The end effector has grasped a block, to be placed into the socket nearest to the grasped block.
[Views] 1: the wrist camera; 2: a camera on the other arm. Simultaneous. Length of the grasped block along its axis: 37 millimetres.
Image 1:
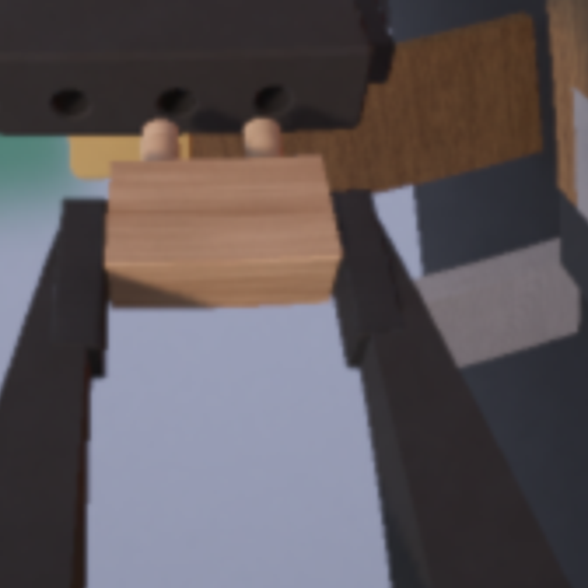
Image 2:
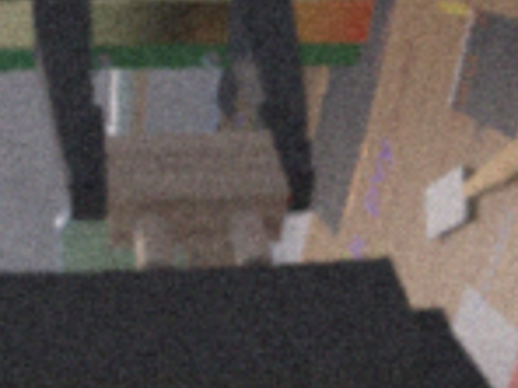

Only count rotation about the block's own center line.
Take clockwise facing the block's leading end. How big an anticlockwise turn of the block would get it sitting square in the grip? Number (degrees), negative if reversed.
0

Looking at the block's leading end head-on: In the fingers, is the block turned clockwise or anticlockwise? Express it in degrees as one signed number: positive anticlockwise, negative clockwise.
0
